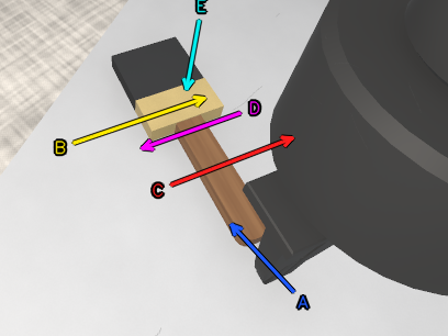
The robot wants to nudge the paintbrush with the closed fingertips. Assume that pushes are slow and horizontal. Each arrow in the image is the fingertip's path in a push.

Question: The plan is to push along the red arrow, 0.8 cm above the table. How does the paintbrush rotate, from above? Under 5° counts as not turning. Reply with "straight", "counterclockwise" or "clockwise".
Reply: counterclockwise
